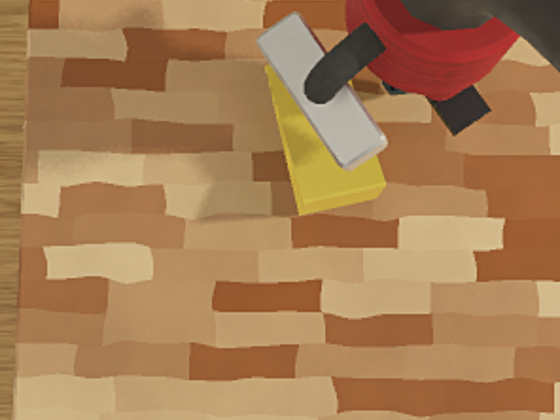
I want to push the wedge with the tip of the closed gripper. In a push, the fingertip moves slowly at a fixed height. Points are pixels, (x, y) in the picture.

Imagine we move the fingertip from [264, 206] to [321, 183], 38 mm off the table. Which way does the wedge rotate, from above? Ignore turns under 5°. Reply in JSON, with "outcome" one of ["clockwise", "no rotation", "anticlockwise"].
{"outcome": "anticlockwise"}
